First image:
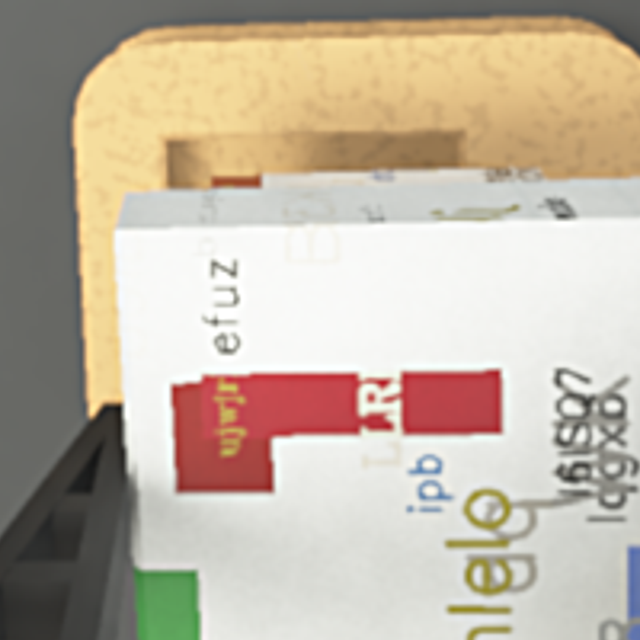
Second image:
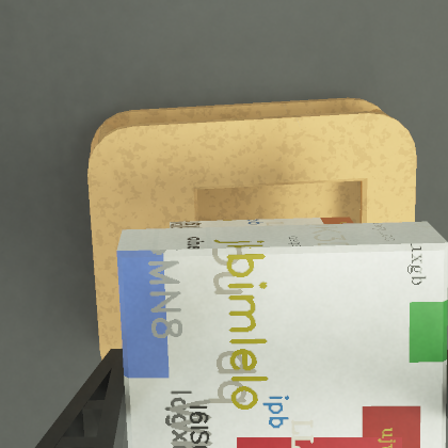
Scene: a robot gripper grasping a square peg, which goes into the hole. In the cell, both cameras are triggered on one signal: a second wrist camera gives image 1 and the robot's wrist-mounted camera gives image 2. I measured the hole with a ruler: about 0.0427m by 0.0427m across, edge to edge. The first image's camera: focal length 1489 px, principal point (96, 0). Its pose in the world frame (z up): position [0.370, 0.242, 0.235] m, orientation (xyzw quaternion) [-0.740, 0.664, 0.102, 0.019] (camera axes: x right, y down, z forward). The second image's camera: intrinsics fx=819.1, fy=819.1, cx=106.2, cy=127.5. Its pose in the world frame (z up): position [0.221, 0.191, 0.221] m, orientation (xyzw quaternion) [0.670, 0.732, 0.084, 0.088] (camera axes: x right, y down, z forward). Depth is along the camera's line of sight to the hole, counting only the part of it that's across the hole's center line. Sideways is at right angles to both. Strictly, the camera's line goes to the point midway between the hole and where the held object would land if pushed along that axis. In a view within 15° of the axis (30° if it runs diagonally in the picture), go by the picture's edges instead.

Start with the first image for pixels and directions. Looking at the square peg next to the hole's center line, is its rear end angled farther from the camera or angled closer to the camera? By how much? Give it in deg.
4° farther

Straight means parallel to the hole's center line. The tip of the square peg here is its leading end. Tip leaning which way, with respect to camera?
Toward the camera.

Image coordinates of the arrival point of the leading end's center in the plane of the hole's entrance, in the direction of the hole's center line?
(374, 276)

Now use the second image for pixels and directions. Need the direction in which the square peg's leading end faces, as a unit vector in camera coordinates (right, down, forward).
[0.10, -0.18, 0.98]

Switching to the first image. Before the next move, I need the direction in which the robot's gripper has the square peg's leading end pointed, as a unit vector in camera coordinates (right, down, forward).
[0.10, -0.18, 0.98]

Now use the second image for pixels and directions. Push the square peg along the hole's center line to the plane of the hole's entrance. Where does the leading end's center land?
(247, 267)

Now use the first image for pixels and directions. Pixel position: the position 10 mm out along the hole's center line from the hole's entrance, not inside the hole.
(311, 301)

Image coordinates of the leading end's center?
(375, 320)

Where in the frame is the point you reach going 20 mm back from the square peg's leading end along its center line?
(390, 385)

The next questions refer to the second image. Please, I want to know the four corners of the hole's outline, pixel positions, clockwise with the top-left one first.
(197, 190), (363, 181), (361, 332), (203, 339)

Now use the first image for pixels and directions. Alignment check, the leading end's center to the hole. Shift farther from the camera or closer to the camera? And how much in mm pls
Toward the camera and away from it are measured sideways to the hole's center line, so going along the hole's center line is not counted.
1.4 mm farther

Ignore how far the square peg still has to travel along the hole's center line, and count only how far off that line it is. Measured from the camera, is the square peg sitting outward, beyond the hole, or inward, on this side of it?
Inward

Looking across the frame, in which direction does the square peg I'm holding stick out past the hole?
To the right.

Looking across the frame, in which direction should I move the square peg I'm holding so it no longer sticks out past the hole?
To the left.

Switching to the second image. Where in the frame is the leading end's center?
(260, 301)

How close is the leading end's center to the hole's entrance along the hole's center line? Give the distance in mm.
20.3 mm

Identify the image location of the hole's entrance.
(281, 262)

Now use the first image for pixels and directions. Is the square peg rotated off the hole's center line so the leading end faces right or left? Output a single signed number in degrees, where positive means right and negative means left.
-5

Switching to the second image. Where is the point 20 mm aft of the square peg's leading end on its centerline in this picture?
(268, 336)

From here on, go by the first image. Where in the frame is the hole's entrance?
(314, 281)

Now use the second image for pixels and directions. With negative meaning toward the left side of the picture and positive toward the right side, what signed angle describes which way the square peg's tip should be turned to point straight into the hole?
-3°

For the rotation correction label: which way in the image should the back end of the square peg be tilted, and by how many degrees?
Right, 3°

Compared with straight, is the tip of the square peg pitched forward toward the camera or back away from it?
The tip is pitched back away from the camera.

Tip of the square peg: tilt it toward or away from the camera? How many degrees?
Toward, 5°
